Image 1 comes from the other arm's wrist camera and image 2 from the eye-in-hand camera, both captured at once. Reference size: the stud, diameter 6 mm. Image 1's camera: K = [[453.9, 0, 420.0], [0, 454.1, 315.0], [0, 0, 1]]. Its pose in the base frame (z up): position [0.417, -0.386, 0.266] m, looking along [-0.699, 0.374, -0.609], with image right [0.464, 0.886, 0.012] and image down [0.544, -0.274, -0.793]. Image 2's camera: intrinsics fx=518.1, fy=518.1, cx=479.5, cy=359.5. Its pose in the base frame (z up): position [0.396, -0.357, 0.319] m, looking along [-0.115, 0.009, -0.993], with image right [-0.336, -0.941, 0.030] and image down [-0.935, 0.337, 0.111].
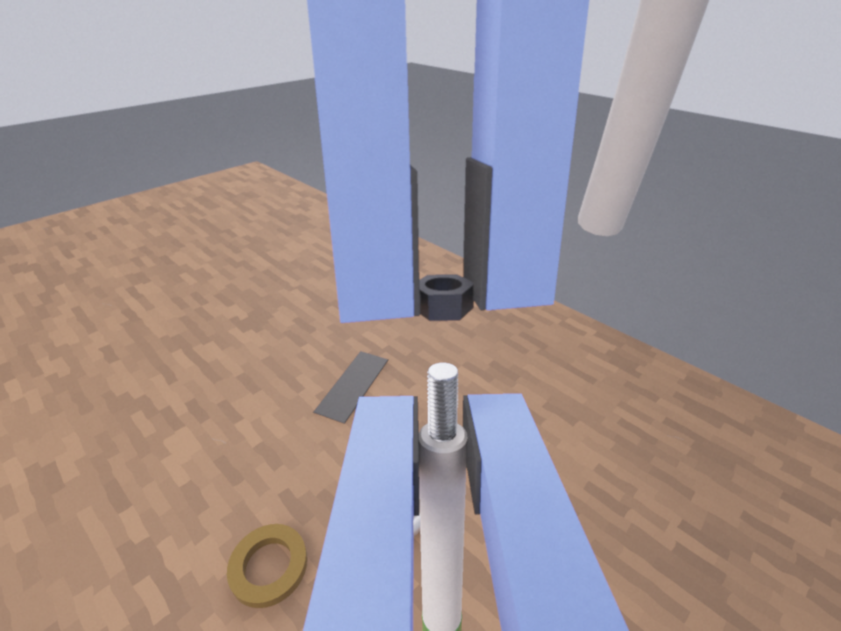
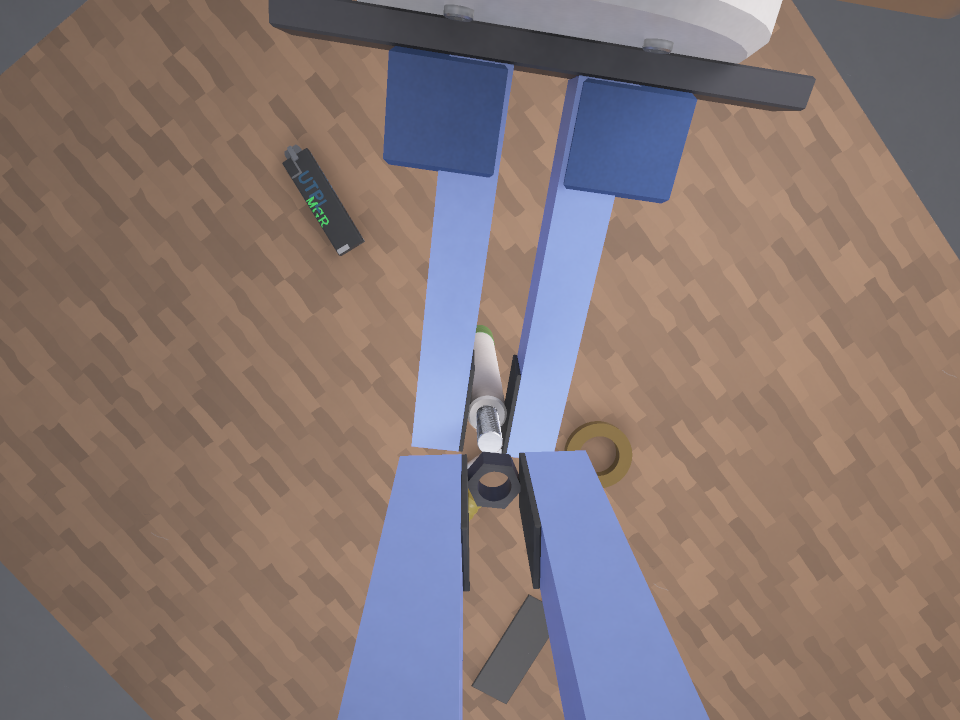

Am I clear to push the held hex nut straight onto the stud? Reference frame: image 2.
Yes. It's lined up and straight, so push it straight on.
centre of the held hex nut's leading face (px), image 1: x=443, y=310
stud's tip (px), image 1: x=443, y=370
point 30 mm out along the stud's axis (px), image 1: x=443, y=216
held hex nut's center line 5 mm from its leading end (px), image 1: x=443, y=284
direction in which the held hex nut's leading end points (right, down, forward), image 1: [0.02, 0.90, 0.43]
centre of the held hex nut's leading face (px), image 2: x=493, y=472
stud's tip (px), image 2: x=490, y=443
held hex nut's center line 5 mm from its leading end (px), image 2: x=494, y=486
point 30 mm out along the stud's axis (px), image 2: x=498, y=524
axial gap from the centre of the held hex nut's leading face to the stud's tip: 12.9 mm
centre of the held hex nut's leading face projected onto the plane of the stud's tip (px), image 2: x=490, y=443
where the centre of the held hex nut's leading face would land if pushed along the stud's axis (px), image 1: x=443, y=370
